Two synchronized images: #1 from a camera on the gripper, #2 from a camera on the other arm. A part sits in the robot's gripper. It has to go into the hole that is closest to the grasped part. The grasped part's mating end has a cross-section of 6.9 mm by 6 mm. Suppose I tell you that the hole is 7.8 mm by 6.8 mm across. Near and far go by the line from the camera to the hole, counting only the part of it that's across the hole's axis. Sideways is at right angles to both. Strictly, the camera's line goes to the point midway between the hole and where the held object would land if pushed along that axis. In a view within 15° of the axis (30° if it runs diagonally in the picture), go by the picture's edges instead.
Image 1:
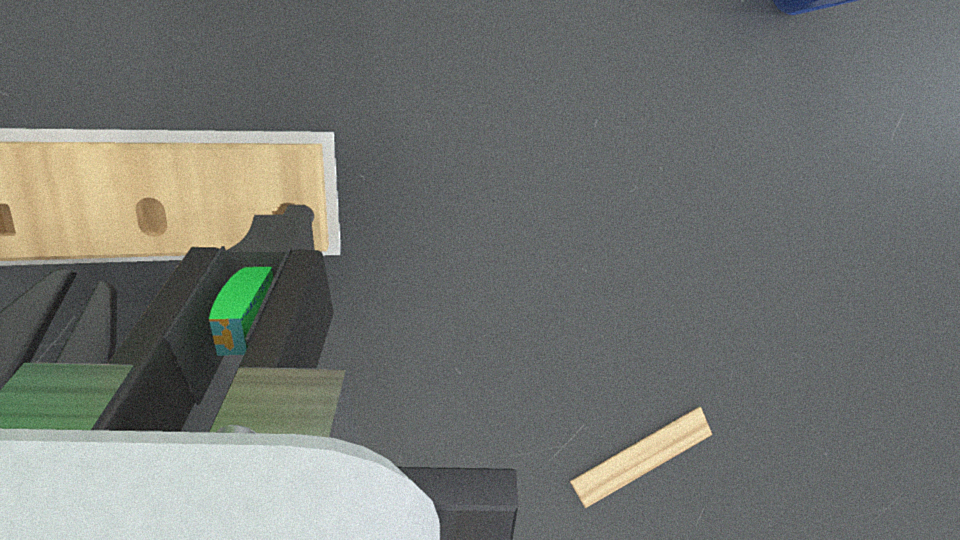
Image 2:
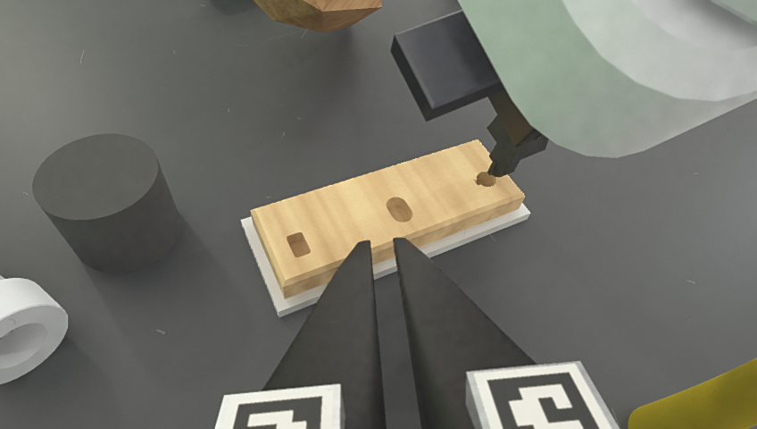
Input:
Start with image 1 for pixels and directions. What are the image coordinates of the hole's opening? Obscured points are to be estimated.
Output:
(288, 214)
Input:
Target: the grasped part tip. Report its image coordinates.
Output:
(303, 214)
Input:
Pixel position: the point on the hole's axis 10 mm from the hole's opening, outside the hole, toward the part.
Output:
(282, 222)
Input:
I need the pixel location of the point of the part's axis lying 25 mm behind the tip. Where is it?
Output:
(280, 252)
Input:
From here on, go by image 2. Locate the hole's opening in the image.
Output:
(486, 179)
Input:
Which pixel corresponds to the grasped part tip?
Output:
(497, 170)
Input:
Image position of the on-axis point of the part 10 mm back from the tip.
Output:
(506, 154)
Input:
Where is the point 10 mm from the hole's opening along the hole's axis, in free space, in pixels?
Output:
(494, 159)
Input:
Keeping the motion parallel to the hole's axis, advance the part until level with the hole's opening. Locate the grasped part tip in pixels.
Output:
(495, 174)
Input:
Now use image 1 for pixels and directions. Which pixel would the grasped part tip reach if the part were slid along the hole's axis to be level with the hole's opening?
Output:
(304, 213)
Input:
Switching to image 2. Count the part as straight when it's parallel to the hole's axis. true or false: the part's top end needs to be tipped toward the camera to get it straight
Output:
false
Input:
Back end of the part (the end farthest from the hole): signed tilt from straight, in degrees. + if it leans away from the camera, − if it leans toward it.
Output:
-11°
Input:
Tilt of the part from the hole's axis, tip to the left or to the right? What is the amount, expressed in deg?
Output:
left, 4 deg
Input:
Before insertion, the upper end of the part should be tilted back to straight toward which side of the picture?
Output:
Left
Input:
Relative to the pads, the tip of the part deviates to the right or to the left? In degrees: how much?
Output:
left, 4 deg
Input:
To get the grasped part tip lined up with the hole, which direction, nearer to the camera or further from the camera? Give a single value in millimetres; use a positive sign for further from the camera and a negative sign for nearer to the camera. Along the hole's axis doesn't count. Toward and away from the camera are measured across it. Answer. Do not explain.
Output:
-4
